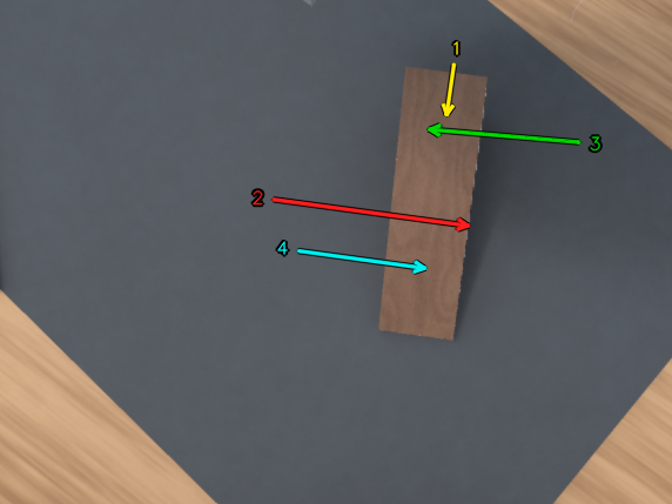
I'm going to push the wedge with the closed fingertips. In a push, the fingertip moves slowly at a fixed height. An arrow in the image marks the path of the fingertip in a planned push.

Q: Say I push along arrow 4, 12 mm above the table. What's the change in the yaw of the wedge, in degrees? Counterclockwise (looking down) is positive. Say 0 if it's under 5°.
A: 27
